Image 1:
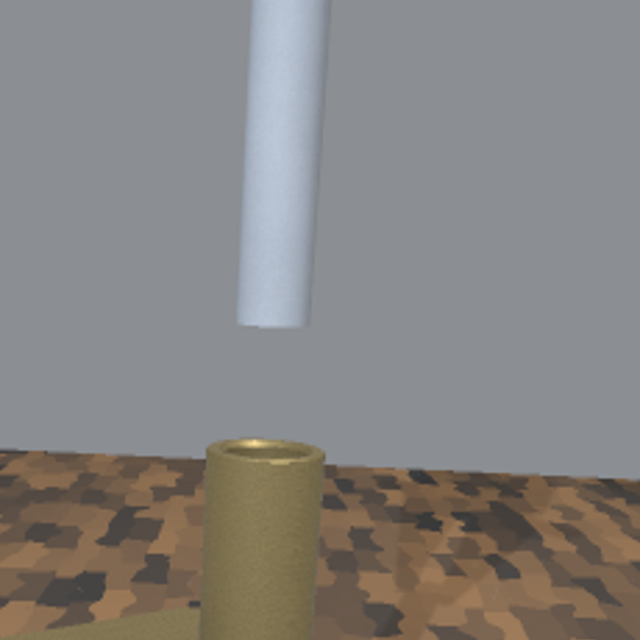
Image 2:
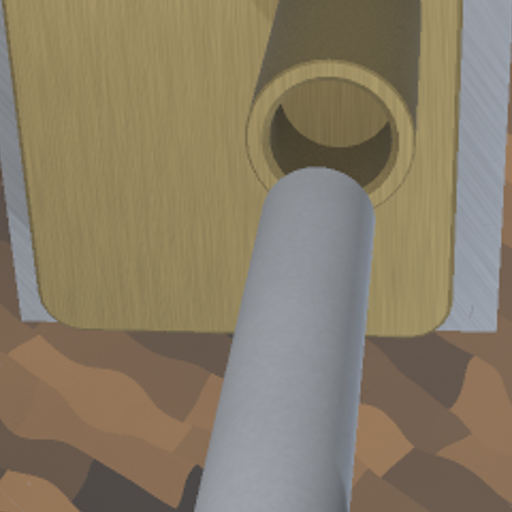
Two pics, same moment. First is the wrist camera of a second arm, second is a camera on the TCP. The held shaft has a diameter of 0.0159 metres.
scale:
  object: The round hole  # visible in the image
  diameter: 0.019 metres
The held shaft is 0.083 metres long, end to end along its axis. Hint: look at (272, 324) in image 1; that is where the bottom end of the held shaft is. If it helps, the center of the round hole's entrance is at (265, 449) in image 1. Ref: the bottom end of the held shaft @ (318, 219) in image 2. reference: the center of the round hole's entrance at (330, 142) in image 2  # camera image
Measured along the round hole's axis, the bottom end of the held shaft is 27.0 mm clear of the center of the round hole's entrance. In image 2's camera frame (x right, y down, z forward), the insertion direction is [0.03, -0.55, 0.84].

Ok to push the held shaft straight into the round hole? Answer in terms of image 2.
Yes. It's lined up and straight, so push it straight in.
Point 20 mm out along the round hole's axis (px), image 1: (270, 357)
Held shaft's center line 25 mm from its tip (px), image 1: (280, 200)
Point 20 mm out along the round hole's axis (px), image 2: (321, 198)
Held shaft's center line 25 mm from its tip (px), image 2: (304, 306)
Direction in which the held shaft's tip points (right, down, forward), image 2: [0.04, -0.54, 0.84]
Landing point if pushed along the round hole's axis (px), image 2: (330, 142)
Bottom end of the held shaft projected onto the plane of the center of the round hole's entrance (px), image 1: (265, 449)
